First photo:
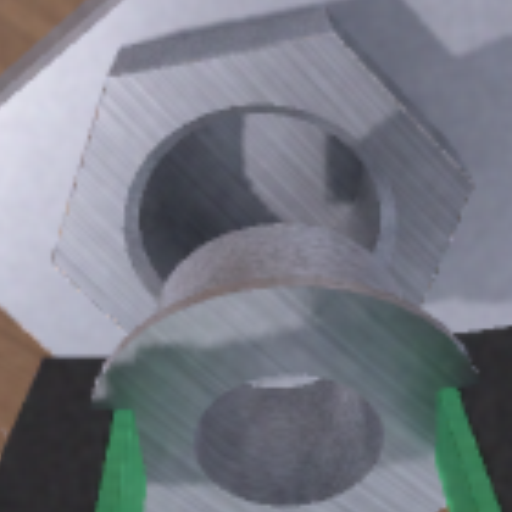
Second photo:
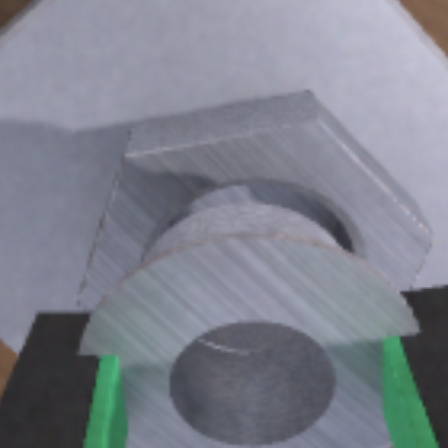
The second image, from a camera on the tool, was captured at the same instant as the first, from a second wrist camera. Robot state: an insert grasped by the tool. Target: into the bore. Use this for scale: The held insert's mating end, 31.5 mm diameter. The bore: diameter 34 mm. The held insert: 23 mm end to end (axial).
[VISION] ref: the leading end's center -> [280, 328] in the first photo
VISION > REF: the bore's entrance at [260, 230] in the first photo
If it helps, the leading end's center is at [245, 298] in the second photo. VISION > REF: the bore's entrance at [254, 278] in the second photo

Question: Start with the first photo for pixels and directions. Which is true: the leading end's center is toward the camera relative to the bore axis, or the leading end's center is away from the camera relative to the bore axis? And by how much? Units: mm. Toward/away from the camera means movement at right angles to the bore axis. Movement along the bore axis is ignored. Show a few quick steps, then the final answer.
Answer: The first photo: leading end at [280, 328], bore at [260, 230]
The second photo: leading end at [245, 298], bore at [254, 278]
Let g be the gap along the axis, d the offset away from the first photo's camera, and s the offset to the right in the first photo
s ≈ 1.8 mm
In the first photo it looks 12.9 mm out along the axis: 0.45 g + 0.89 d - 0.01 s = 12.9
In the second photo it looks 2.8 mm out along the axis: 0.53 g - 0.85 d - 0.03 s = 2.8
Solving: g = 15.8 mm, d = 6.5 mm
Answer: away, 6.5 mm
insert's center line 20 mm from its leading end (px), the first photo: [287, 430]
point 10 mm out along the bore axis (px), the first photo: [261, 264]
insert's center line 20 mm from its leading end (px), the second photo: [251, 375]
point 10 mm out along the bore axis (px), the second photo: [258, 311]
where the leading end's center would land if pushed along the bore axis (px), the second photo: [241, 246]
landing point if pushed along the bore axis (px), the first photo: [275, 270]
